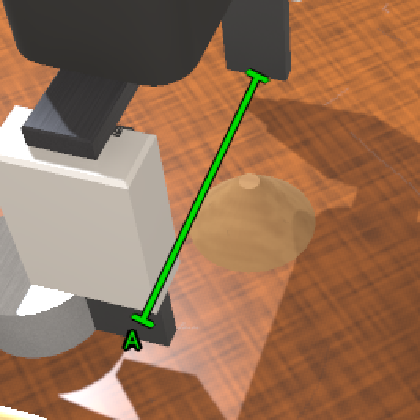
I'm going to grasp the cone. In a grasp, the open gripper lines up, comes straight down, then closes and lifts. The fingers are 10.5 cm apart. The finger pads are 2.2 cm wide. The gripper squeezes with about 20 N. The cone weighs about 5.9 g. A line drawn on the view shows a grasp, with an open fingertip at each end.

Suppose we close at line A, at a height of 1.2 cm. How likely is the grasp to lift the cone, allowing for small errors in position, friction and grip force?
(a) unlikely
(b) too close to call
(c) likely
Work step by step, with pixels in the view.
Open fingertips: (142, 320) and (257, 76)
Way in: clear.
The fingers overlap it by 0.7 cm from their tips.
They meet a corner or a slope.
That's too steep for friction to hold.
Answer: a
